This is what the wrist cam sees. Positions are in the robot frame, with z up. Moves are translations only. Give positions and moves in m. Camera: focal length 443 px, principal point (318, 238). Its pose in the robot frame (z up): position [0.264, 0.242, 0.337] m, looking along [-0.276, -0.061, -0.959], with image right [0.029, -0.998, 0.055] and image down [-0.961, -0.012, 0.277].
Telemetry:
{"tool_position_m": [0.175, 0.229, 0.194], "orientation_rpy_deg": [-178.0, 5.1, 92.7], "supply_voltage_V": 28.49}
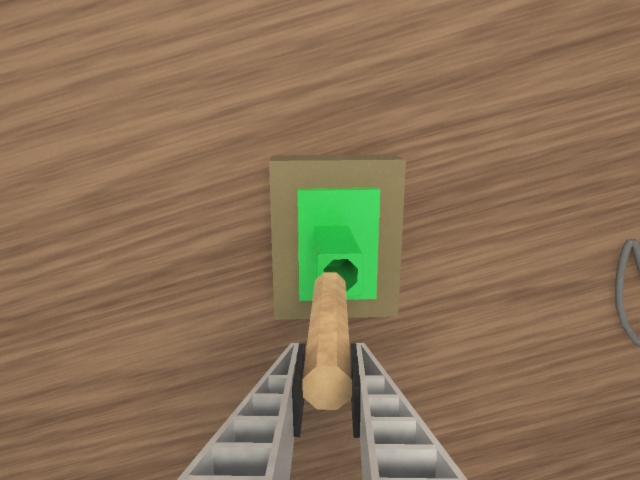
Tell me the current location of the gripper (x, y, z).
[0.175, 0.229, 0.194]

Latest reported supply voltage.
28.49 V

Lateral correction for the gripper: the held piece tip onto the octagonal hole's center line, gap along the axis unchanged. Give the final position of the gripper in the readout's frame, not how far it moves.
[0.181, 0.223, 0.194]
